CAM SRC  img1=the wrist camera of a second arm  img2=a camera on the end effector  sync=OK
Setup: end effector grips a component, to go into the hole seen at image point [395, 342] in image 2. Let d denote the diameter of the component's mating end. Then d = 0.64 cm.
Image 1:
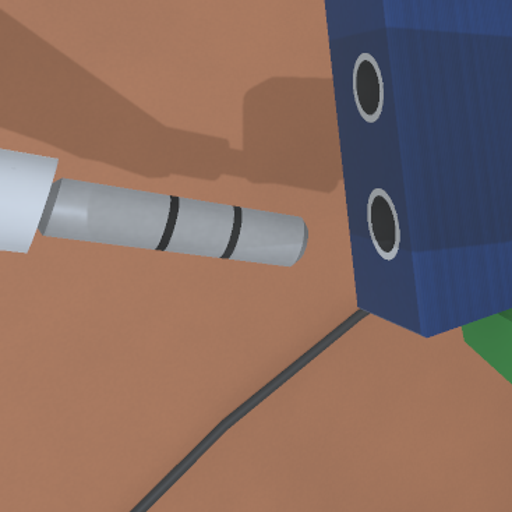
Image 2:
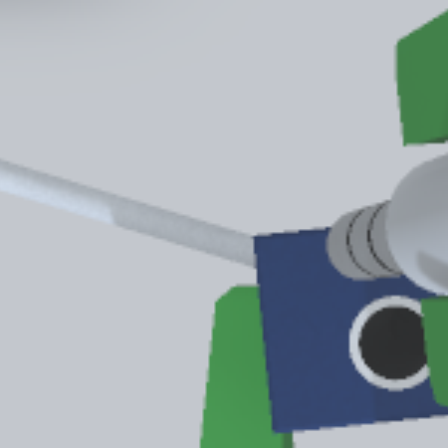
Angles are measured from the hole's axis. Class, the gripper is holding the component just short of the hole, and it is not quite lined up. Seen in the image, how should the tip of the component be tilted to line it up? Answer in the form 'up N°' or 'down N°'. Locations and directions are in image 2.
up 3°
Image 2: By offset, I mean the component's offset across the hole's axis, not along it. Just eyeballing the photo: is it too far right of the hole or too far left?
It's too far left.
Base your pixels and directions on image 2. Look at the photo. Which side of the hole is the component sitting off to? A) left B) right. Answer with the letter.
A
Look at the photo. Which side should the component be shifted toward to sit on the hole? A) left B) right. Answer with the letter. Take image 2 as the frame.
B
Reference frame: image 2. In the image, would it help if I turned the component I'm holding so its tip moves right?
Yes
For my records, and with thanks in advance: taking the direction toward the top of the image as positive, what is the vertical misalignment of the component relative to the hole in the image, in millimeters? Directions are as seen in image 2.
+9.4 mm
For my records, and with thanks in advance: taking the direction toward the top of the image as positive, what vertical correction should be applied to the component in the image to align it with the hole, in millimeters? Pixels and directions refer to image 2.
-9.4 mm
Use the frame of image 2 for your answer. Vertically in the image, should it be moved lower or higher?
Lower
